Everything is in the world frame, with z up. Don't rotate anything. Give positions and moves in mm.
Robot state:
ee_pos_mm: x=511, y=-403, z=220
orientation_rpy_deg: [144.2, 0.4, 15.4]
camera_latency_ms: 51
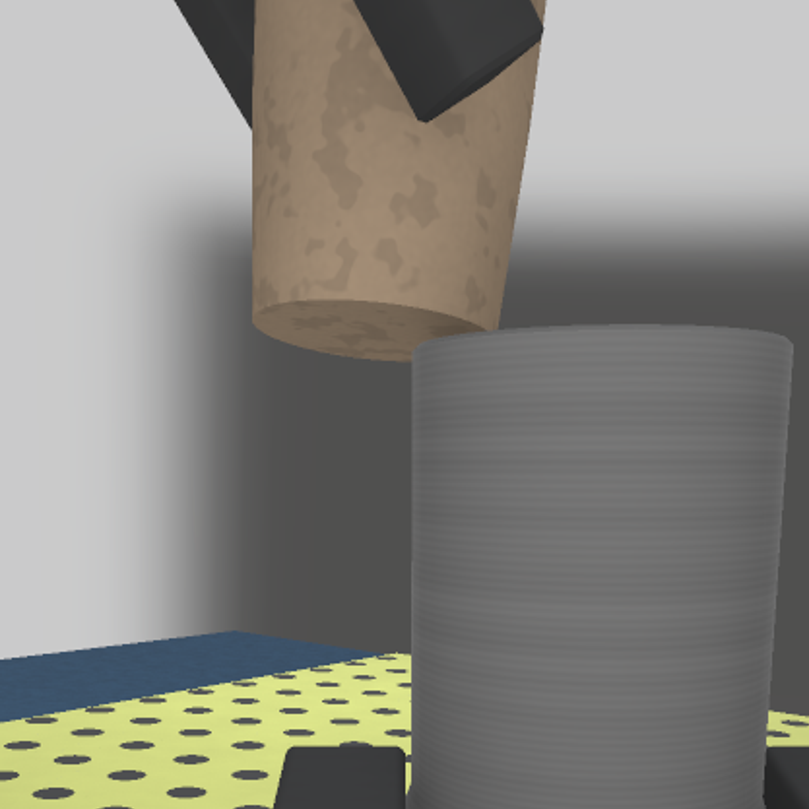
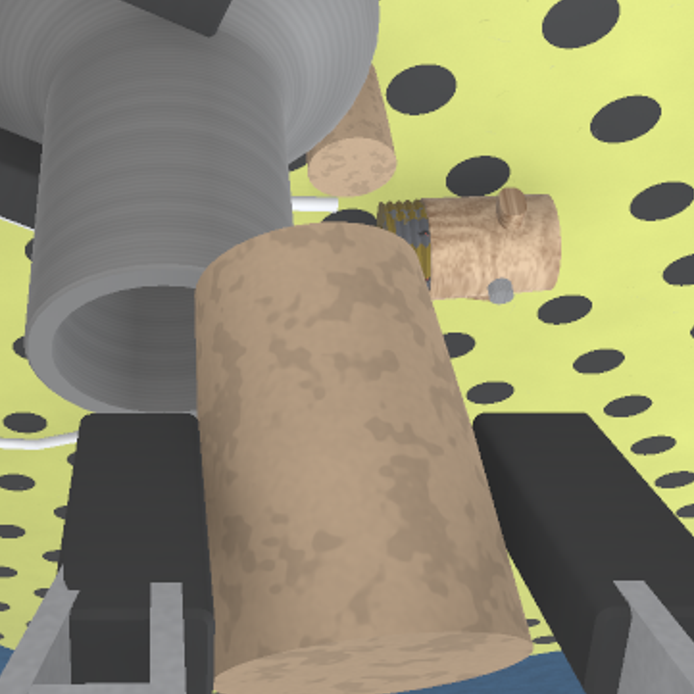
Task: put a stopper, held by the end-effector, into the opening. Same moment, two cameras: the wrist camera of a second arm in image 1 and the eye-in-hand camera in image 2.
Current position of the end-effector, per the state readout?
x=511, y=-403, z=220
